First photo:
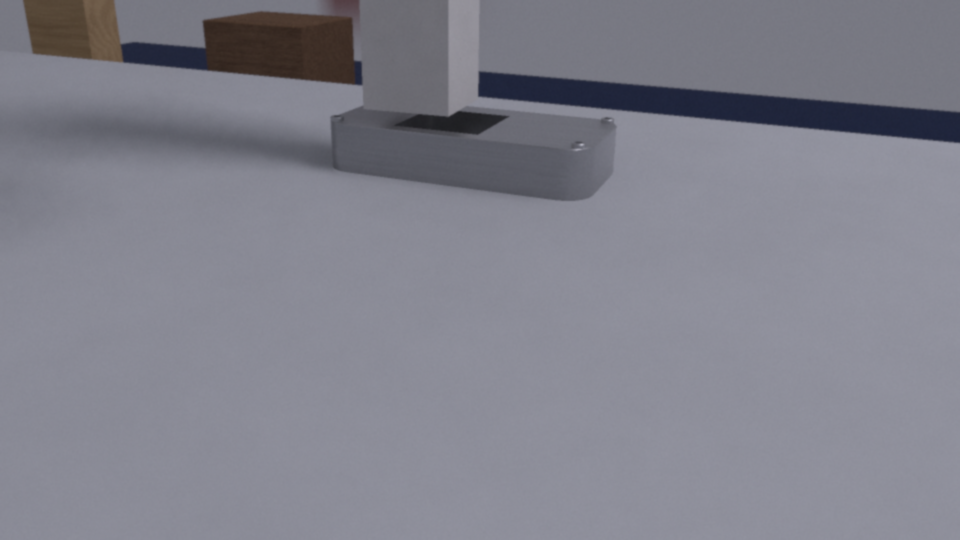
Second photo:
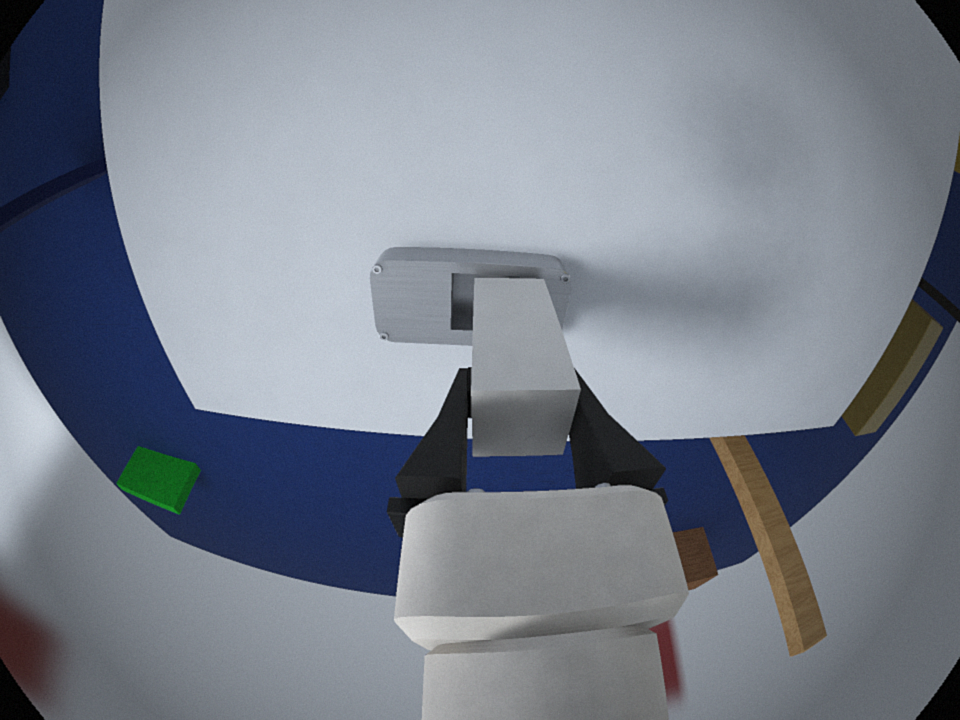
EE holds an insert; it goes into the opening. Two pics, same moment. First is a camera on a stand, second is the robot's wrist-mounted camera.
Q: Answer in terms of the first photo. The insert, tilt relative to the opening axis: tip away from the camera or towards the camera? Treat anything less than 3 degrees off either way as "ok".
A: ok

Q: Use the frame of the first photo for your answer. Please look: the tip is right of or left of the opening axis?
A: left

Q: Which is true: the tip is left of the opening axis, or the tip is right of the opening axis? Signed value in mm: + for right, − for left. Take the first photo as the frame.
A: -13.3

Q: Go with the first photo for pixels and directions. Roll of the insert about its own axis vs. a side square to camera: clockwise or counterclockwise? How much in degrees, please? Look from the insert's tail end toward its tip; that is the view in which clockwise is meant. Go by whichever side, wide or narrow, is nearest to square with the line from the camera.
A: 22.0 degrees clockwise

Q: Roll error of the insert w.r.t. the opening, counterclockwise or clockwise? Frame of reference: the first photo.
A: counterclockwise

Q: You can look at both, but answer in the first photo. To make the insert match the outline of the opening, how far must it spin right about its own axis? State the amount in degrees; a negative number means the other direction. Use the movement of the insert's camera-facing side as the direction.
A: -3.4

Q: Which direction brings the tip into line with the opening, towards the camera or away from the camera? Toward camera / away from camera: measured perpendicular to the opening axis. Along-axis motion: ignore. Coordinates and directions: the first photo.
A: towards

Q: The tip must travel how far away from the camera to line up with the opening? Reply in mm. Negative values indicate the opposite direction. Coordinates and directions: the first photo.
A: -4.0
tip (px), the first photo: (422, 103)
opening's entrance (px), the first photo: (453, 120)
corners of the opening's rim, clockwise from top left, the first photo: (393, 125), (431, 108), (510, 116), (477, 134)
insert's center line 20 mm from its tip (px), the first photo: (422, 56)
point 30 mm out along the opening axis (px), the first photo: (453, 49)
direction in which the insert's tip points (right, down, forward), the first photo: [-0.01, 0.92, 0.38]
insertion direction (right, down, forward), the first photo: [-0.01, 0.92, 0.38]
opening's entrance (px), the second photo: (483, 304)
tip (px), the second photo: (508, 308)
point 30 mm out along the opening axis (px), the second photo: (484, 332)
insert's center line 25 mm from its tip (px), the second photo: (511, 332)
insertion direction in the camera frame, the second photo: [0.00, -0.62, 0.78]
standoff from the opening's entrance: 6.4 mm
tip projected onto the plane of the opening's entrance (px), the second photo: (507, 302)
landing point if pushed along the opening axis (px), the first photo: (422, 118)

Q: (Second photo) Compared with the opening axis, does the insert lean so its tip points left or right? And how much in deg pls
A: 0.0 degrees
